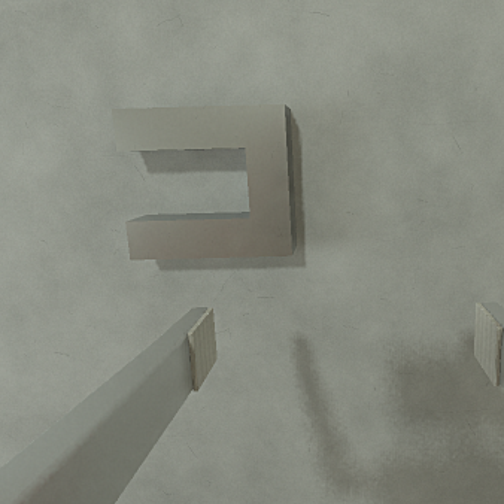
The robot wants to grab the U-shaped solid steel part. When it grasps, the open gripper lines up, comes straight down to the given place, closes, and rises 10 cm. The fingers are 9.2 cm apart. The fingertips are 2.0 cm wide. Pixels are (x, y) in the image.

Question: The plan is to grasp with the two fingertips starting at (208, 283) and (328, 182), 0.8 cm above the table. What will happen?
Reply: It slips out as the fingers close.
